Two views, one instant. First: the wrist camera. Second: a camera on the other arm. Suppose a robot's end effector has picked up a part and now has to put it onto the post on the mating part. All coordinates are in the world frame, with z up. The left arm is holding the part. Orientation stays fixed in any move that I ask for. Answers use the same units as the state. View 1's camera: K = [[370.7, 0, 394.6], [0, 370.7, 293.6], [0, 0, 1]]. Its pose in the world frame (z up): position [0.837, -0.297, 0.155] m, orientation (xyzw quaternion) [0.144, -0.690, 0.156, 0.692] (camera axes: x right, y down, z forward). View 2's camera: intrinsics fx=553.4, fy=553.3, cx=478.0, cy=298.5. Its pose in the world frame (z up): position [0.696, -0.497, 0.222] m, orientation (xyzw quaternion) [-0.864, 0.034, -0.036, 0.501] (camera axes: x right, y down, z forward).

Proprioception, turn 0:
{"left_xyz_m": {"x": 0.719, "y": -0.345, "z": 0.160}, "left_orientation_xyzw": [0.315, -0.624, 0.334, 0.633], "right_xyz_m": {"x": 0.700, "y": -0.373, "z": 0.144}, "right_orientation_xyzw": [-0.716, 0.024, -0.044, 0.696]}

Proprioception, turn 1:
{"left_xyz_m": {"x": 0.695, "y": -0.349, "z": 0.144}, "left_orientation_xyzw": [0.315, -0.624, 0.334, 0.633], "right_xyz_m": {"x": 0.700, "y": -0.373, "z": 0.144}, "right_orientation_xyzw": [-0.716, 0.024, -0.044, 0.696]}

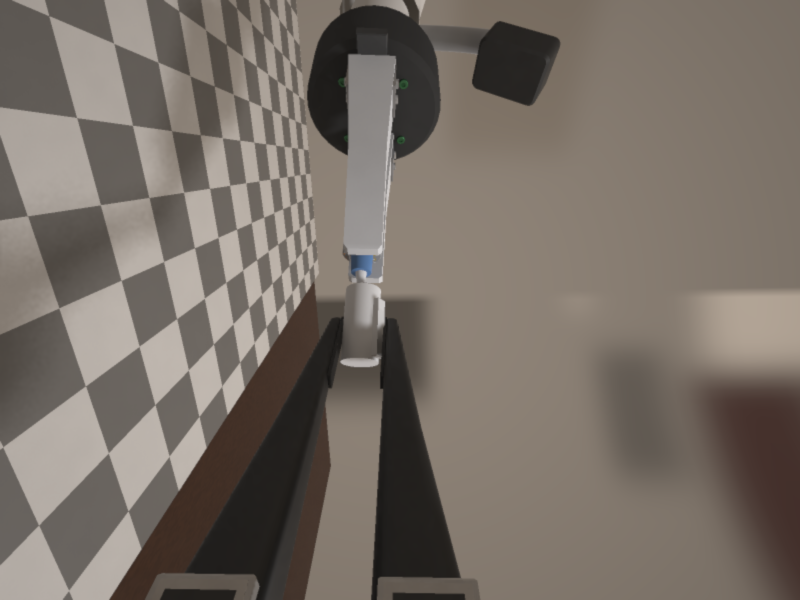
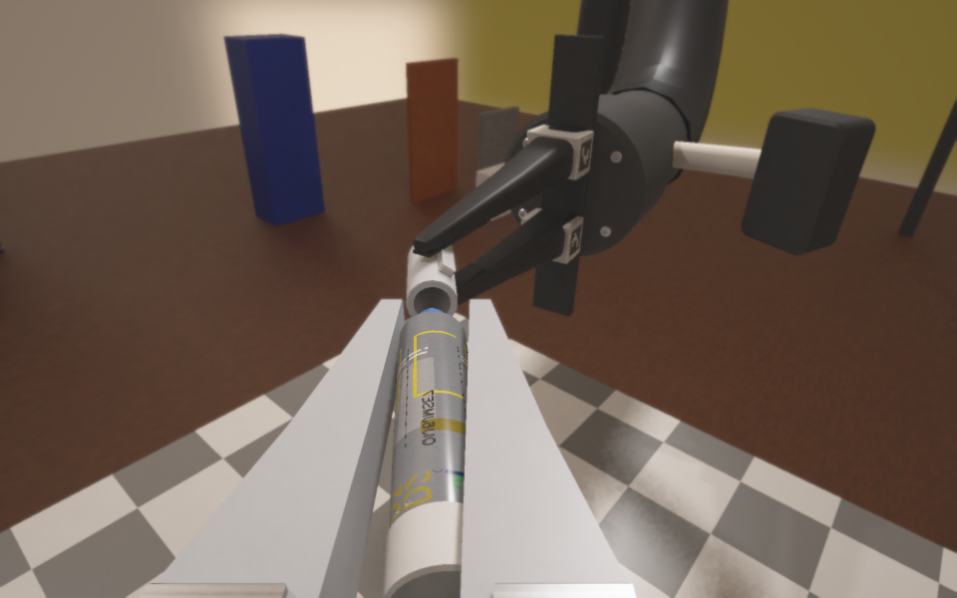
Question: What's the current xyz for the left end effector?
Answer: {"x": 0.695, "y": -0.349, "z": 0.144}

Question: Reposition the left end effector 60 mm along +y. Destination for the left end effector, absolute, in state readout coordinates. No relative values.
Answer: {"x": 0.695, "y": -0.289, "z": 0.144}
